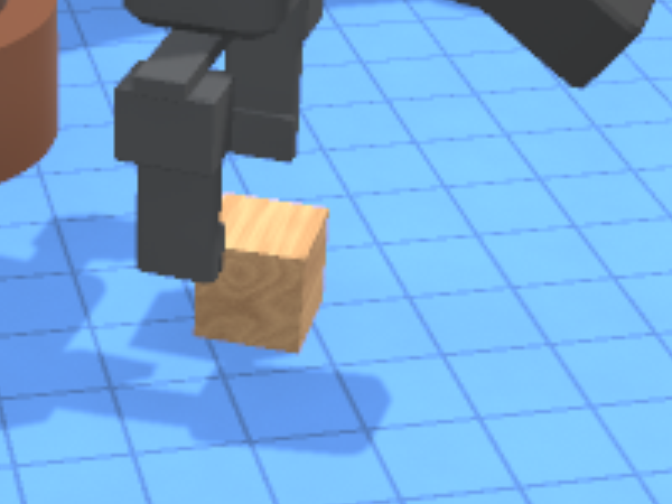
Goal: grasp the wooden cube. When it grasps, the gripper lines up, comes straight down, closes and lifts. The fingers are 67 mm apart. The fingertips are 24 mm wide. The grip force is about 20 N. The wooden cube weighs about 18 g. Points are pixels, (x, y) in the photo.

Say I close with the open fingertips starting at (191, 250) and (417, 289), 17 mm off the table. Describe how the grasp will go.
It's held firmly, and lifts cleanly.
